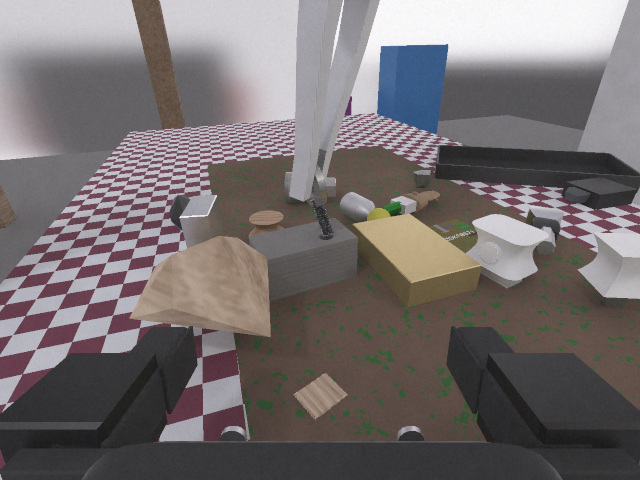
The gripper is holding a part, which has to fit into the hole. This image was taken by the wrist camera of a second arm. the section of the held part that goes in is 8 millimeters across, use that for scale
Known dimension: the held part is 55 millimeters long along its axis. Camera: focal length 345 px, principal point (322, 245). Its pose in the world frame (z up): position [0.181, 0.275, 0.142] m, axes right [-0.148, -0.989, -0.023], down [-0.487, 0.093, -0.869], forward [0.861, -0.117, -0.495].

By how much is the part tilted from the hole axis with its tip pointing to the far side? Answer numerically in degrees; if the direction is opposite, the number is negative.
-12
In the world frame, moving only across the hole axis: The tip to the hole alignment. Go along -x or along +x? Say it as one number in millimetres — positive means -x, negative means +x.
-1
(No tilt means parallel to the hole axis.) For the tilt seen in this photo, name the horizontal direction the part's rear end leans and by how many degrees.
Left, 17°
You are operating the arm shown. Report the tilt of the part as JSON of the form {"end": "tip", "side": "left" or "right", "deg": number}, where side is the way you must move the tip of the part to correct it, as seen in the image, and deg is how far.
{"end": "tip", "side": "left", "deg": 17}
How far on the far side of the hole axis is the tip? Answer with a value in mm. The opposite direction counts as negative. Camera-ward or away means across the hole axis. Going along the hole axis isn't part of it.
-1
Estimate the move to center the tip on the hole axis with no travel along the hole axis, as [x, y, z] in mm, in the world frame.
[1.1, 1.6, 0.0]
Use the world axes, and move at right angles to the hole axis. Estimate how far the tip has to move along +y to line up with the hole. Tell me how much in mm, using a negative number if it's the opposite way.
+2
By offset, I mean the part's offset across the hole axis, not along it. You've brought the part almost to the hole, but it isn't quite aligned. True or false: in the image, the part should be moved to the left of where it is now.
True
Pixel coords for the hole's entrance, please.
(325, 236)
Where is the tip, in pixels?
(328, 234)
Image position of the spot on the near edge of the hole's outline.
(325, 239)
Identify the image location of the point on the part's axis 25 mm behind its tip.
(316, 199)
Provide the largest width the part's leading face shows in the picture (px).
11 px
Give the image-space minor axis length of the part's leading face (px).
3 px
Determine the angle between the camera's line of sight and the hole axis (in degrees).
62°
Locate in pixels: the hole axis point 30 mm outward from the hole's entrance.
(324, 194)
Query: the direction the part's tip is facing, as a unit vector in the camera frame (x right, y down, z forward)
[0.32, 0.90, 0.28]
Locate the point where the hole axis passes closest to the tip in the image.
(325, 233)
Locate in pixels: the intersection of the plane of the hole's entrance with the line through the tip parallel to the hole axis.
(328, 236)
